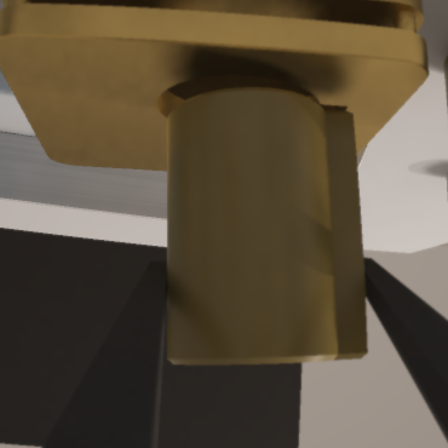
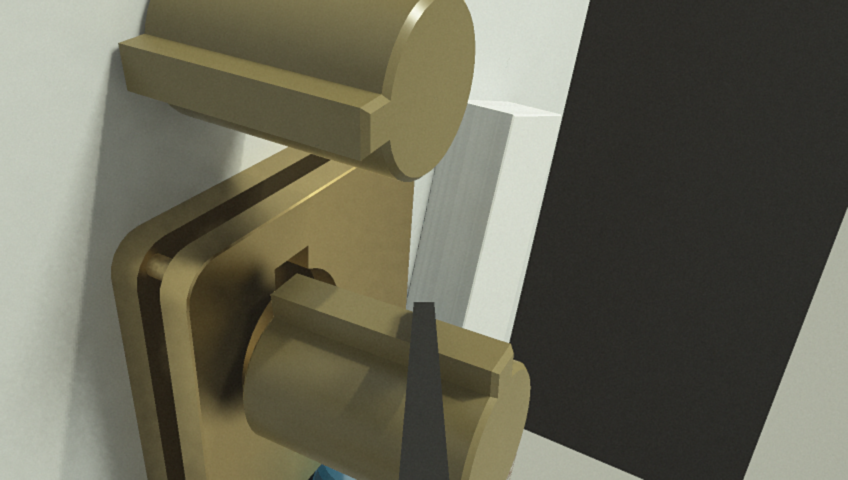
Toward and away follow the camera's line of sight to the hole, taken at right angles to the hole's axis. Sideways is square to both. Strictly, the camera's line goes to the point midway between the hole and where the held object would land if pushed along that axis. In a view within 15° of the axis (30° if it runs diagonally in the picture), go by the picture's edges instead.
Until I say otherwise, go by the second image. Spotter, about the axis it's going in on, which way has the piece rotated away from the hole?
Counterclockwise

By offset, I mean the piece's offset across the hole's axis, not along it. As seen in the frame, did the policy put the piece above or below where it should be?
Below

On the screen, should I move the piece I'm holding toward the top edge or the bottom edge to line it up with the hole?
top

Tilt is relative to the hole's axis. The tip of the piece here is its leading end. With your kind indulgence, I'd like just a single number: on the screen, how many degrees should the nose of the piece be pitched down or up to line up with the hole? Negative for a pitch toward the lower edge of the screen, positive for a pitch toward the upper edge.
+2°

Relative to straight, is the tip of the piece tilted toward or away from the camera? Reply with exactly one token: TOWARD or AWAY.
AWAY

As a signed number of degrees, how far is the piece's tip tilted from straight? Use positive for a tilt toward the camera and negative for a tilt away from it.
-2°

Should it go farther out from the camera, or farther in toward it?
Farther out from the camera, 6.3 mm.
